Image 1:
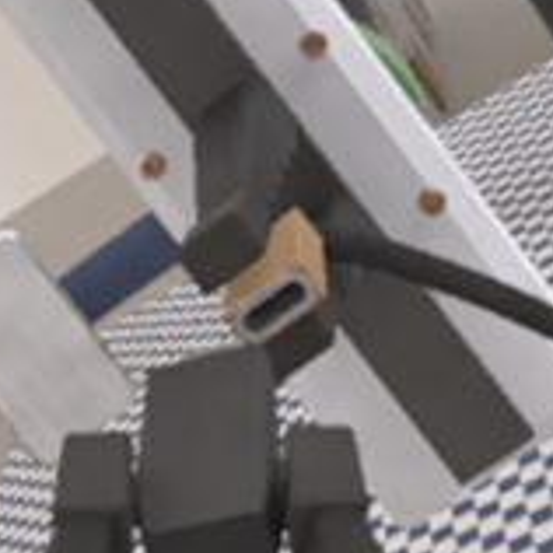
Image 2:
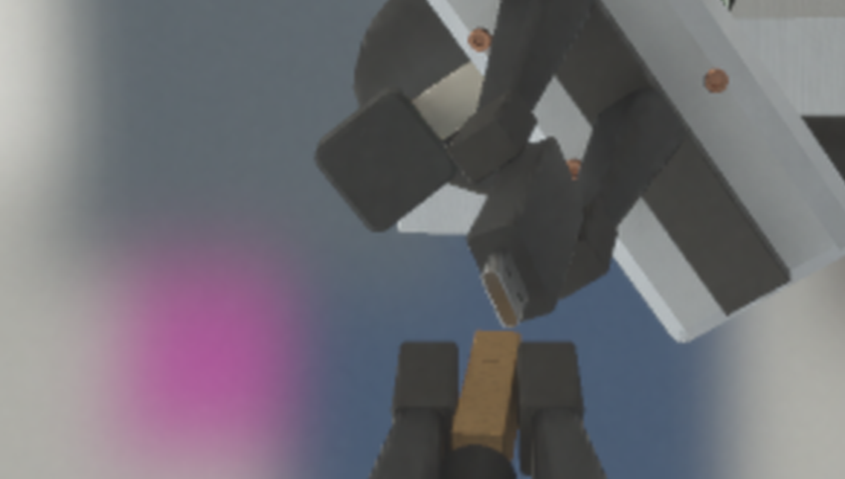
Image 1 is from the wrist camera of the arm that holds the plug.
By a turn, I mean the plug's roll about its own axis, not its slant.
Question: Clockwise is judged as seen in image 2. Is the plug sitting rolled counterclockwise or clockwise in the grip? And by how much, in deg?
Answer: clockwise, 13°

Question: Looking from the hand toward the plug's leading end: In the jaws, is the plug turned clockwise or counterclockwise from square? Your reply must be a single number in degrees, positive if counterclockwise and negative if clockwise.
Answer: 13
